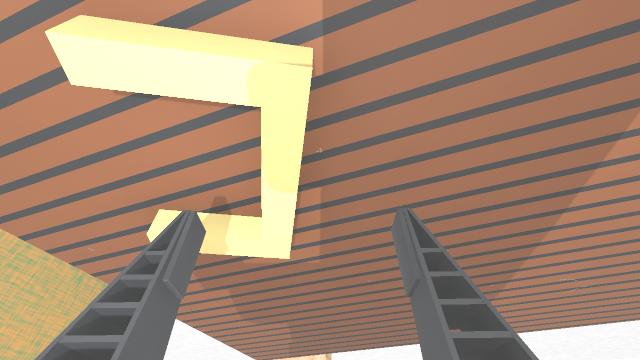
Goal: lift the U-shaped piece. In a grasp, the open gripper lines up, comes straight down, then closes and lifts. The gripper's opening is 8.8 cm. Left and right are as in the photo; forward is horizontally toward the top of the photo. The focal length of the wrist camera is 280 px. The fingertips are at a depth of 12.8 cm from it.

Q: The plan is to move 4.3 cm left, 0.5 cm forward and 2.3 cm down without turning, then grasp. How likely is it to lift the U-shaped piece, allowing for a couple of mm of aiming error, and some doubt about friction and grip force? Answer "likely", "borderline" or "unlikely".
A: borderline
